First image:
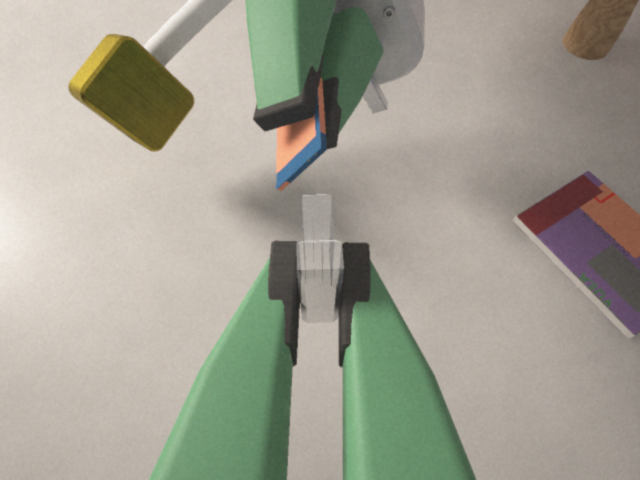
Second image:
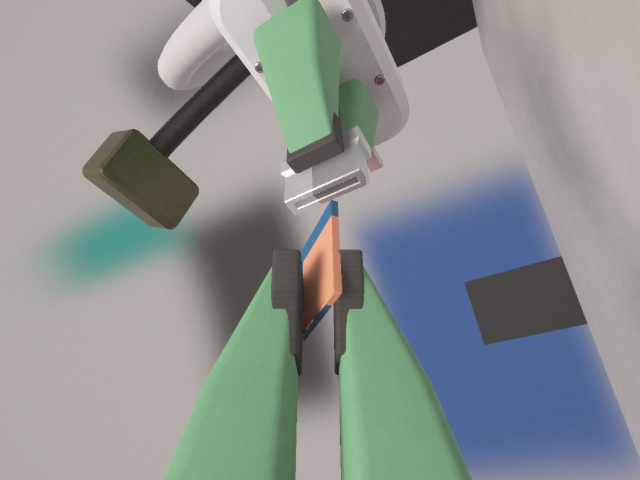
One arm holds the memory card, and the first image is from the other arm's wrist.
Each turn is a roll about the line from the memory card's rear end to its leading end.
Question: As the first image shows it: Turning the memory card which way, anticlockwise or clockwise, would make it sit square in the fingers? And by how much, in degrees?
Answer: Clockwise, 23°
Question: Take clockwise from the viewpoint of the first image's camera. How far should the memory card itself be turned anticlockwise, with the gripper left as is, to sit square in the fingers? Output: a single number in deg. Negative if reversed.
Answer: -23
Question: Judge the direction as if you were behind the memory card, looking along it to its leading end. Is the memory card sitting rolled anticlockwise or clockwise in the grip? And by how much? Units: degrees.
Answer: Clockwise, 23°
